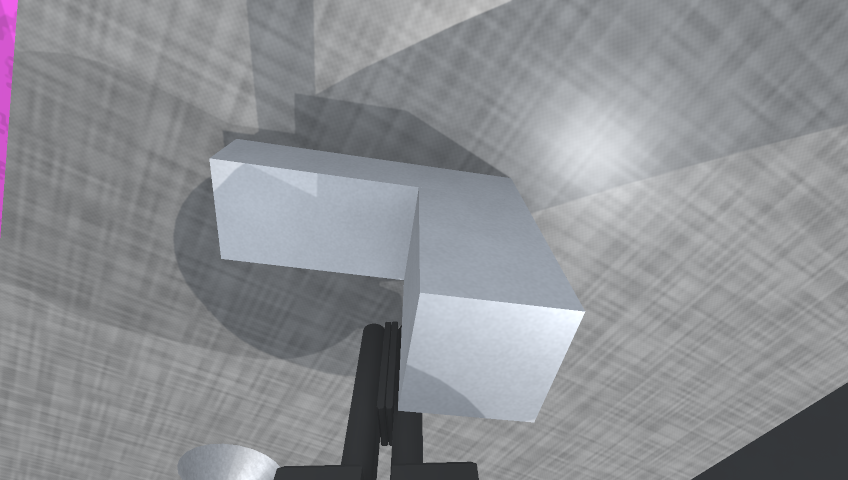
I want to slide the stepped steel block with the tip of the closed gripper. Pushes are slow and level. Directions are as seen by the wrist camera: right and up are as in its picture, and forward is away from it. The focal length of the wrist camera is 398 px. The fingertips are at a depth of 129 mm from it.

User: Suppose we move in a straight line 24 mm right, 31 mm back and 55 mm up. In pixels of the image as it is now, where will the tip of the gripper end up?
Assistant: (481, 149)

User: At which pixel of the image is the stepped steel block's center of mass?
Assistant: (412, 248)

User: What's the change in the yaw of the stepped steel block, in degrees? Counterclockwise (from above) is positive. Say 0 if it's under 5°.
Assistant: 35
